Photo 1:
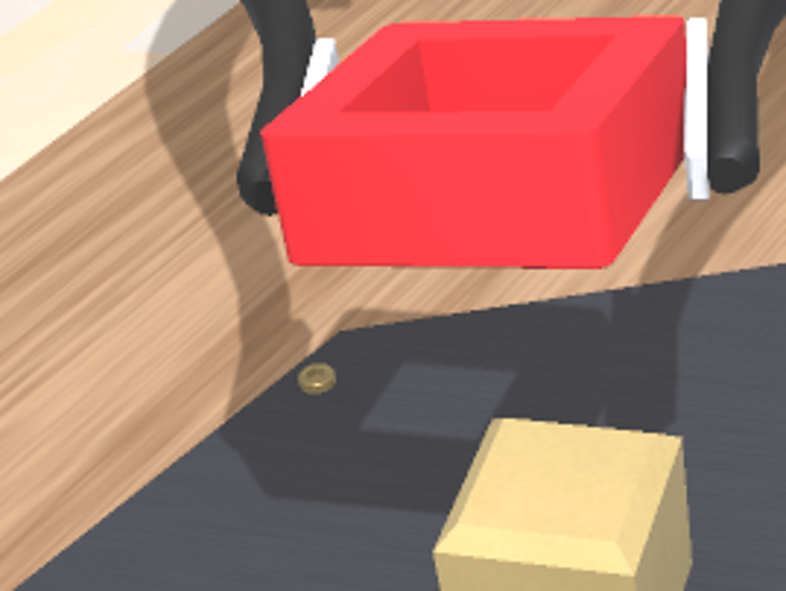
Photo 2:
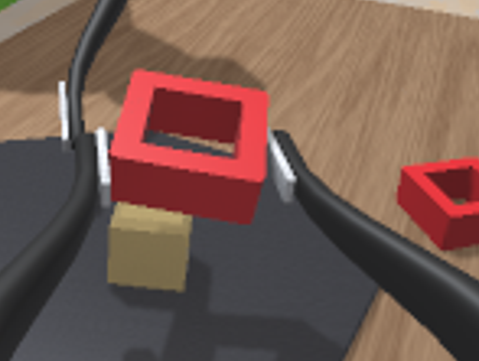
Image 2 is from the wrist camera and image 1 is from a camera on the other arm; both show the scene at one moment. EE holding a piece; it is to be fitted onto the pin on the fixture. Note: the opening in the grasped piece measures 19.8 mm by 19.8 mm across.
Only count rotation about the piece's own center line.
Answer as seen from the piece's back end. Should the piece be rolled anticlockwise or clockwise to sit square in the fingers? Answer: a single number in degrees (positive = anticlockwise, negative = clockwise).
13
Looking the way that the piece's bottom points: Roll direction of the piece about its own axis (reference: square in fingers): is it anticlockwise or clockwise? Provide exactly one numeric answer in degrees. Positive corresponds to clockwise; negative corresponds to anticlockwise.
13
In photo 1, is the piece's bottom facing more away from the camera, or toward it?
Away
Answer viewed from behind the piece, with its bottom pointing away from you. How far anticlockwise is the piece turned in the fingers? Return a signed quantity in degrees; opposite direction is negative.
-13
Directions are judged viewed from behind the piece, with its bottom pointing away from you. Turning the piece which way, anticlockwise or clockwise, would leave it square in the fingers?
Anticlockwise
